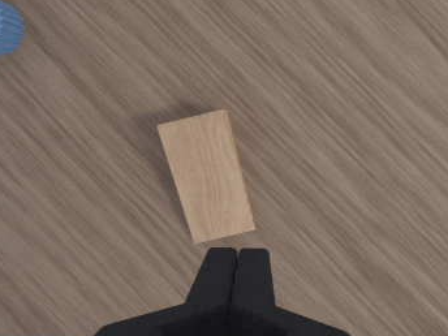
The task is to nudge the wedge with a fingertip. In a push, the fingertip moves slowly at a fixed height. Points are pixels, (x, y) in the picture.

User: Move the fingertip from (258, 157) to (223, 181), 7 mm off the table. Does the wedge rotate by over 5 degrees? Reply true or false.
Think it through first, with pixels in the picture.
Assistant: In the picture, it goes mostly left.
The center of mass is at (205, 162).
The push's line passes below the center of mass.
Pushing left, below the center of mass, turns it clockwise.
Answer: true
